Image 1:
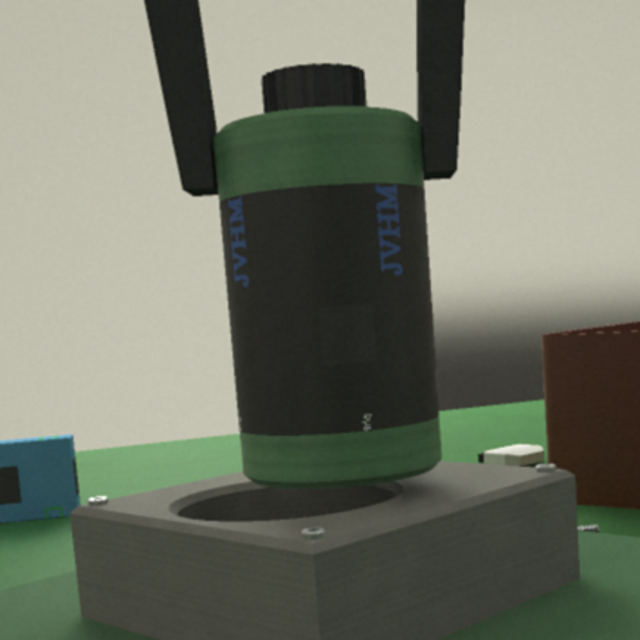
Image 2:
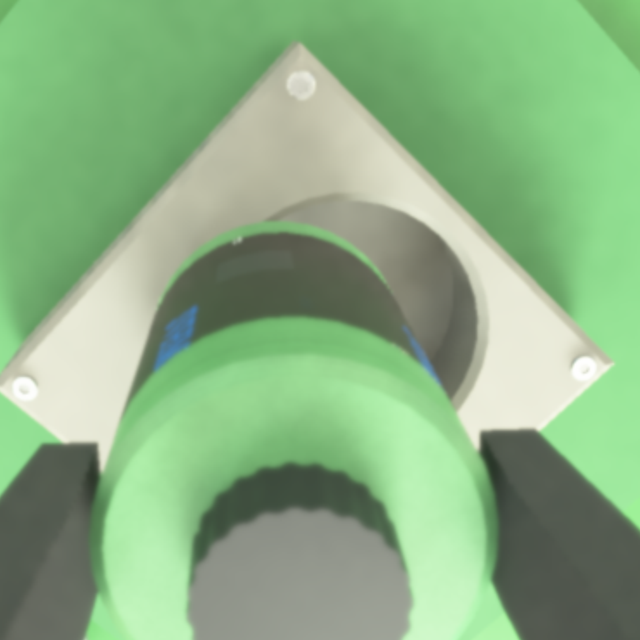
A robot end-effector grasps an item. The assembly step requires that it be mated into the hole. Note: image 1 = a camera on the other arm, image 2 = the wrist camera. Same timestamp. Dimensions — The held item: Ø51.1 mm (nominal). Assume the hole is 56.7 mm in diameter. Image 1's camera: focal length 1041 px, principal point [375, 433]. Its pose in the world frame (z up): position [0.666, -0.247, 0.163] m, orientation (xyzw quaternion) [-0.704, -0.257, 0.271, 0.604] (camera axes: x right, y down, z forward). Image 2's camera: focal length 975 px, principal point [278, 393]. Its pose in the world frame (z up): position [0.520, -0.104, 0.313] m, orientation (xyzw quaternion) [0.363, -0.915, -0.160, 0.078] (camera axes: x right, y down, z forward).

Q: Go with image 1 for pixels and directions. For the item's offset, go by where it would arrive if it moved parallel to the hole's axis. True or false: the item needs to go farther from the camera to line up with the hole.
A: True
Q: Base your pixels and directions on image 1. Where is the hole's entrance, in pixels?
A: [286, 496]
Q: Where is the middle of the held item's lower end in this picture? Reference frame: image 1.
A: [343, 471]
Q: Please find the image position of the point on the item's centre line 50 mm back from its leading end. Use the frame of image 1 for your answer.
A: [328, 276]
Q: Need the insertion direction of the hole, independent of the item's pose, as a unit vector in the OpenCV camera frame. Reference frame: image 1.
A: [0.07, 0.99, 0.12]
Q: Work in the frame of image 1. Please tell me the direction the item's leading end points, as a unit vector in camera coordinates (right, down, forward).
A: [0.07, 0.99, 0.12]
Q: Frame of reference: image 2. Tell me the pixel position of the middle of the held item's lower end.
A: [276, 342]
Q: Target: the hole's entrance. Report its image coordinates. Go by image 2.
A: [347, 336]
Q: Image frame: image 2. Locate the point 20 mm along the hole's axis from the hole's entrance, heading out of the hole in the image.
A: [356, 366]
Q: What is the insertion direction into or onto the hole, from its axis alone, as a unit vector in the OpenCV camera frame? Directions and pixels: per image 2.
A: [-0.03, -0.35, 0.94]
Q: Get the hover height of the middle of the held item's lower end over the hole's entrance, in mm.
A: 5 mm
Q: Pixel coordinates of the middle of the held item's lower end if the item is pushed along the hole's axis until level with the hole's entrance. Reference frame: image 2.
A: [276, 334]
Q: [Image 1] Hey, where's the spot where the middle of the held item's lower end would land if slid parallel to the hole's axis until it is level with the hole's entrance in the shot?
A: [344, 492]
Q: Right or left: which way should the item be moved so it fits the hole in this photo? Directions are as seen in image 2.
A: right
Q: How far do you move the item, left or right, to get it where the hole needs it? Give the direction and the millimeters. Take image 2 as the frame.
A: 15 mm right
